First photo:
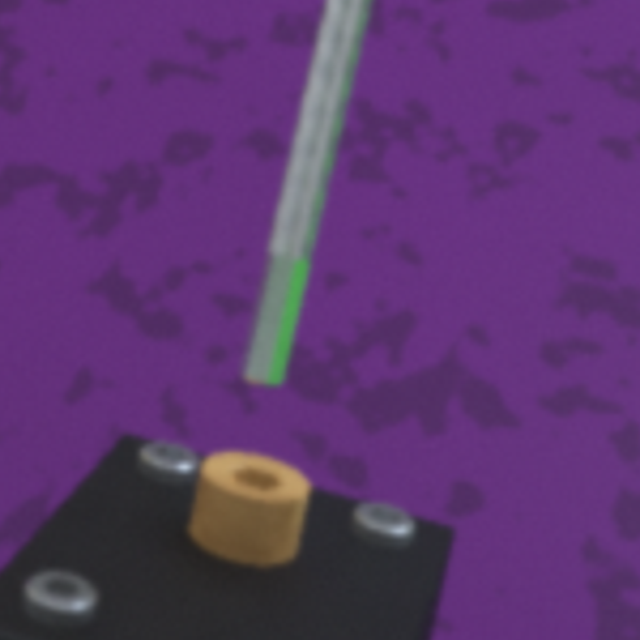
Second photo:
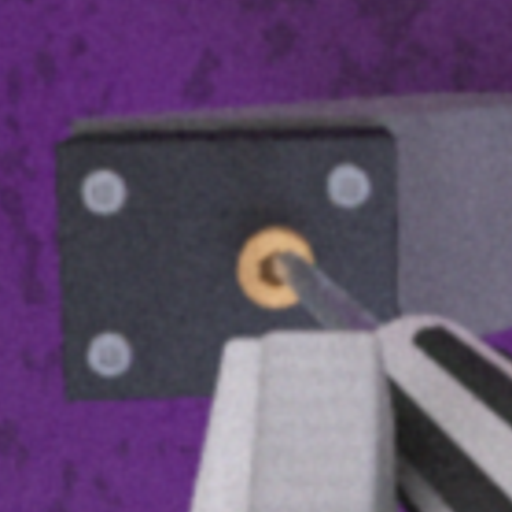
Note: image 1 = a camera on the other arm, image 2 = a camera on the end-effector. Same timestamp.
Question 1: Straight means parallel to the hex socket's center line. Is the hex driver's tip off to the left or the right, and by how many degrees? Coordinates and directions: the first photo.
The left, 1.7°
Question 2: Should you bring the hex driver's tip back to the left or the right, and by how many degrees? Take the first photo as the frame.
The right, 1.7°
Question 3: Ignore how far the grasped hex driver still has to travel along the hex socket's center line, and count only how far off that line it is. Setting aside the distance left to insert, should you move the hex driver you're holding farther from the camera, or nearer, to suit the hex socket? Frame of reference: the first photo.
Nearer
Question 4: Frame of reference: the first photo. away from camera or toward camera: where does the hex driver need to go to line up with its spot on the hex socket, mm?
toward camera, 1.7 mm
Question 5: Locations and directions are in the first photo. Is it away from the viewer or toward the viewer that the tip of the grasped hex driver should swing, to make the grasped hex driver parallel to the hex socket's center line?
away
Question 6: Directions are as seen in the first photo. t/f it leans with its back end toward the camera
false
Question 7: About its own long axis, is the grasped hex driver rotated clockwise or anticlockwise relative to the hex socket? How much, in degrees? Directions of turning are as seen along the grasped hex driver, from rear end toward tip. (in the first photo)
Unclear from this view: somewhere between 22.0° clockwise and 6.0° anticlockwise. A closer look or another angle would help.
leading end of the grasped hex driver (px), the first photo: (259, 379)
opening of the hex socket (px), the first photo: (255, 476)
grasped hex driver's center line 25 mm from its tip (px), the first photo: (333, 66)
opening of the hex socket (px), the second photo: (276, 269)
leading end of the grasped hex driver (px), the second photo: (288, 264)
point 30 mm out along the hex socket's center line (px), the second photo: (270, 312)
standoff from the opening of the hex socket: 7.1 mm
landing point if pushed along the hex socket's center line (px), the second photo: (289, 256)
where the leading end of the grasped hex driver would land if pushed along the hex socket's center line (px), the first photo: (242, 464)
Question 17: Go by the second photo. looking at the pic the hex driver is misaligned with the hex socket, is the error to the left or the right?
to the right
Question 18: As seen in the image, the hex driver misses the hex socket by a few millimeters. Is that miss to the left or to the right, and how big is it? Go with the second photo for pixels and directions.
To the right, 1.5 mm
